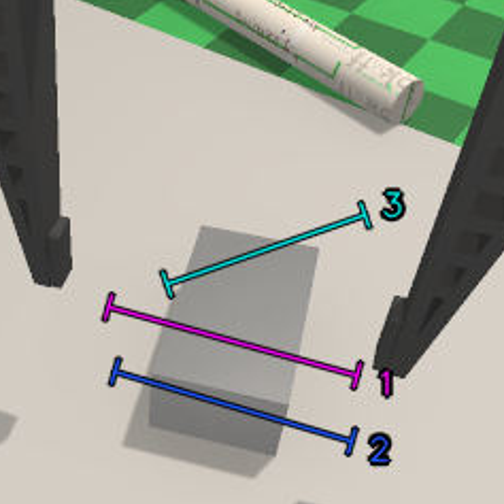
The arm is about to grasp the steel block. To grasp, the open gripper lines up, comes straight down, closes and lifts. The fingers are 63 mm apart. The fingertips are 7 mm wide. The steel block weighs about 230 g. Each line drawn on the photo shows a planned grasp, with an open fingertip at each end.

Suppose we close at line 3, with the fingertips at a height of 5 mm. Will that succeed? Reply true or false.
false
